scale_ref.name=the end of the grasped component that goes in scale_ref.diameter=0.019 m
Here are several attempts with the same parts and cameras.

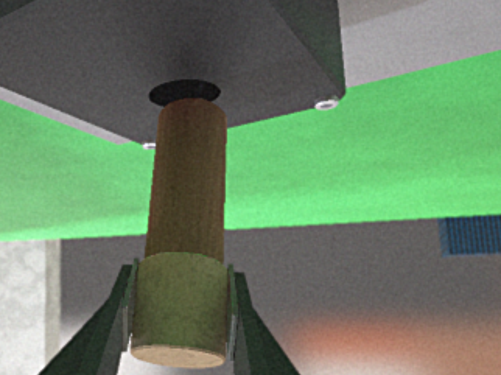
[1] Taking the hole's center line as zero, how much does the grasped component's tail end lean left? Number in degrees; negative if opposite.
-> 5
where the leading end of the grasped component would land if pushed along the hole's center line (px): (192, 101)

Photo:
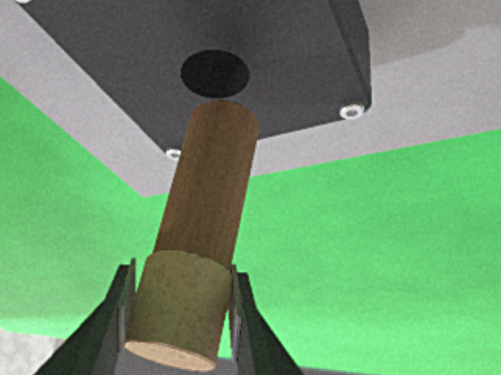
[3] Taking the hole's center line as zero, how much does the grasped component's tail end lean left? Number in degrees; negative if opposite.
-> 6
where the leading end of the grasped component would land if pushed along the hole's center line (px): (229, 84)

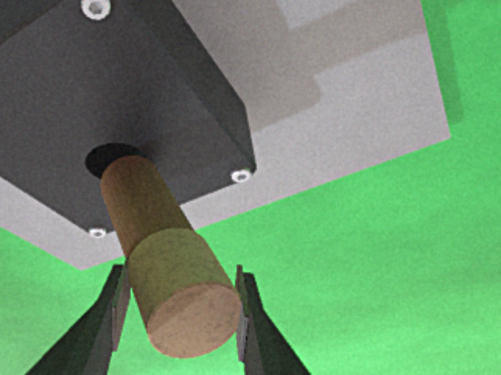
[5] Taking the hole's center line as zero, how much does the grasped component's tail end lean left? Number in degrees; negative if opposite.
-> -11
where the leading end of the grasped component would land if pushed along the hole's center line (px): (129, 171)

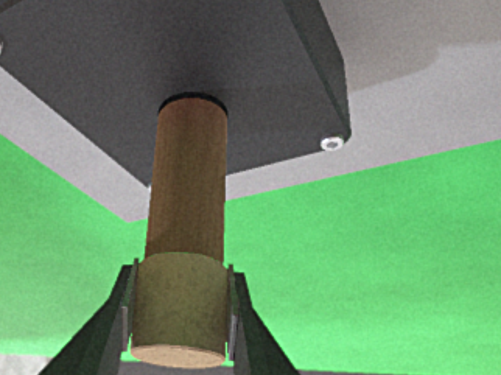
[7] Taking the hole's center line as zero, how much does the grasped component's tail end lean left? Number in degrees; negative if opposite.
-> 0
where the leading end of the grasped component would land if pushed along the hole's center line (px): (192, 115)

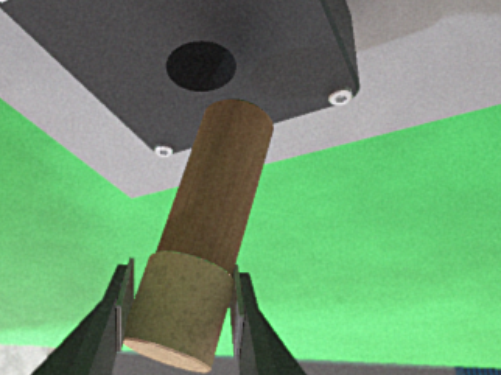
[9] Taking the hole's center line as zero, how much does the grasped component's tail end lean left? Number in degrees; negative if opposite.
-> 14
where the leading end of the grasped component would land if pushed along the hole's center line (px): (240, 79)

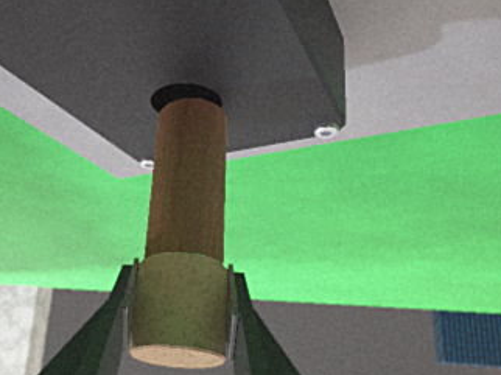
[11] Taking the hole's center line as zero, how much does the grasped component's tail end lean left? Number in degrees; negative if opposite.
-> 0
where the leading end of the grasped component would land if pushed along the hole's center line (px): (193, 111)
